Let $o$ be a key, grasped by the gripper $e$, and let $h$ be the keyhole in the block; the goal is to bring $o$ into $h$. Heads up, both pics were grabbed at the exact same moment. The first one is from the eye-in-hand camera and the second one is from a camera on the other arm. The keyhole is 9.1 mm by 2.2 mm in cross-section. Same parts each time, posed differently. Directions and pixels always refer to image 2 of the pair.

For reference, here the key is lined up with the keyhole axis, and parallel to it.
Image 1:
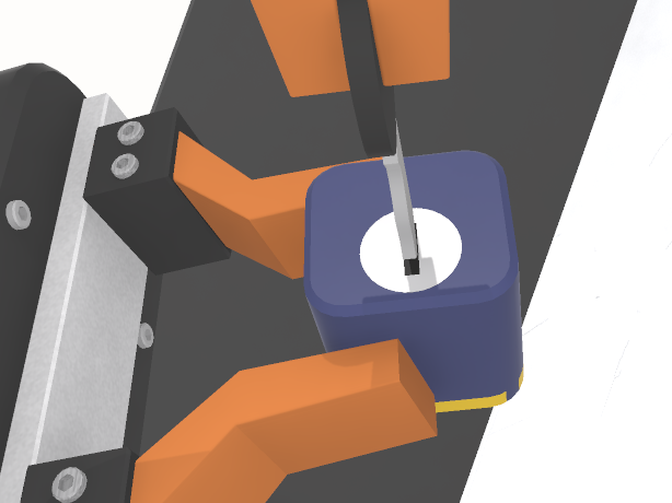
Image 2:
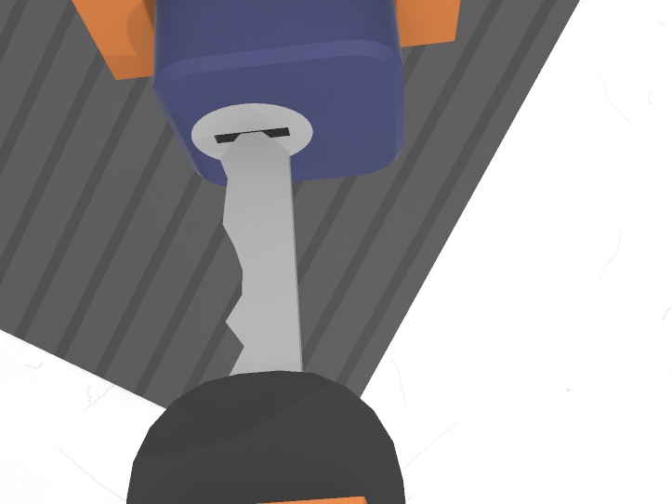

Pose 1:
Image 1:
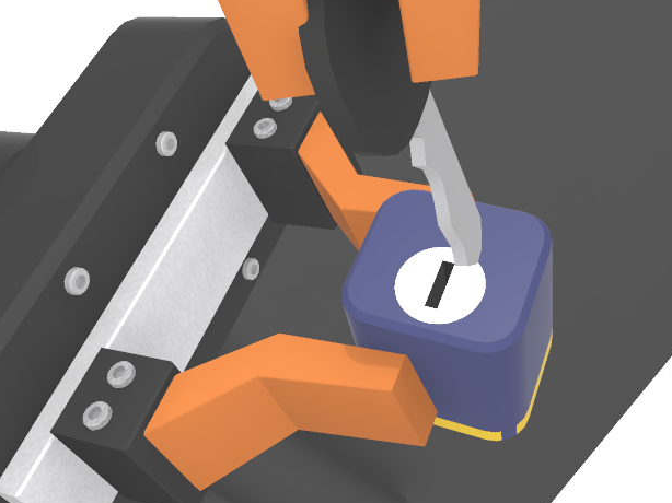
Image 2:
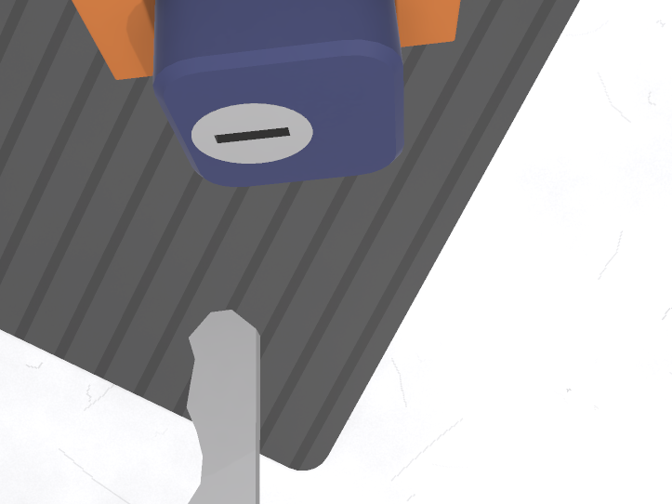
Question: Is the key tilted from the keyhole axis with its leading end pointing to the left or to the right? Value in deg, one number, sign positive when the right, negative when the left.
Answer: 2
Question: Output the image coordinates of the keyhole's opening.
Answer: [252, 135]
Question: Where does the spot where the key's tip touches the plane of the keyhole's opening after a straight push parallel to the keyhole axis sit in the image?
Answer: [220, 171]

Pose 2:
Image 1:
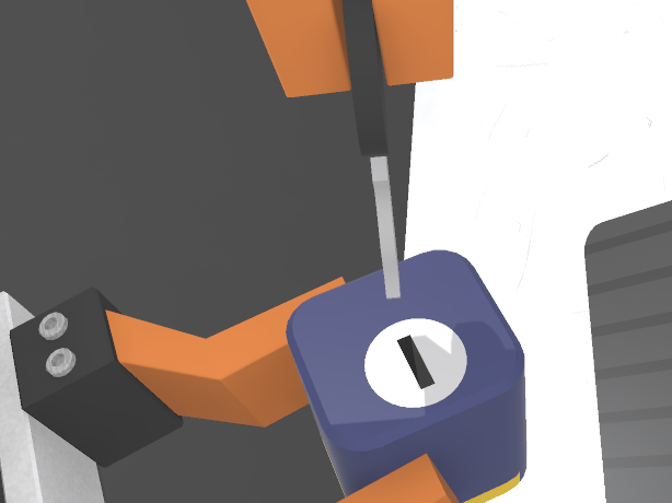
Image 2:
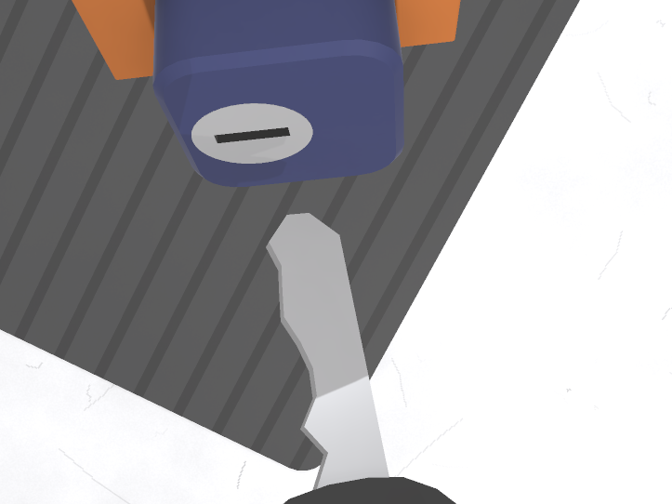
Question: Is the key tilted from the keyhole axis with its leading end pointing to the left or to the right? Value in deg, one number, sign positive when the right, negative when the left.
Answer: -7
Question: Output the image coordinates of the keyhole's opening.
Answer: [252, 135]
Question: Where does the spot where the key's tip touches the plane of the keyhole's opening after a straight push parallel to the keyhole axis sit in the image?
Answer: [291, 130]

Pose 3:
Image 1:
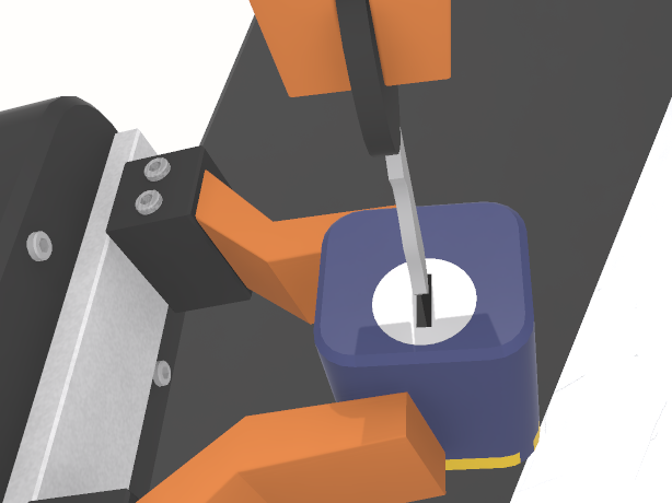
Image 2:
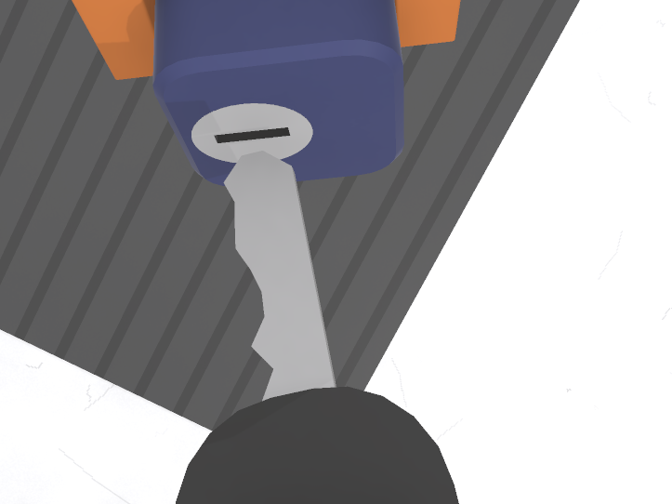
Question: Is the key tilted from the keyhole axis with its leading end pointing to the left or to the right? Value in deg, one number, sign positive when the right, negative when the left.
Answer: -6
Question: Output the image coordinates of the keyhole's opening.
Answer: [252, 135]
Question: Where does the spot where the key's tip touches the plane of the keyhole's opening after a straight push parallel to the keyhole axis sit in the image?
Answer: [253, 135]

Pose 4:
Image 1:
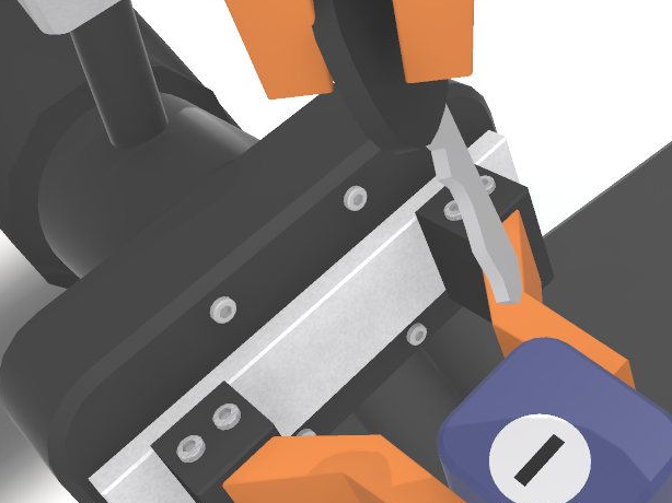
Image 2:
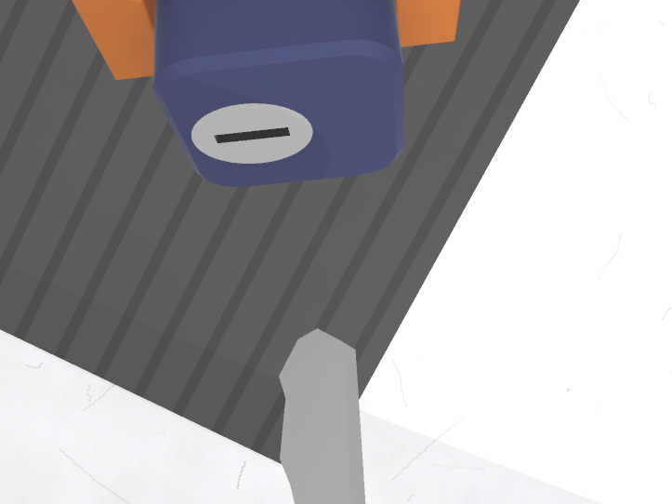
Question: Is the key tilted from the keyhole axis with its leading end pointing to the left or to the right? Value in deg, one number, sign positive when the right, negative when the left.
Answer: 3
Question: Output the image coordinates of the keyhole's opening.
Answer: [252, 135]
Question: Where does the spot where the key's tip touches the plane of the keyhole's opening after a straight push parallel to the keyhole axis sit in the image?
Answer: [298, 98]
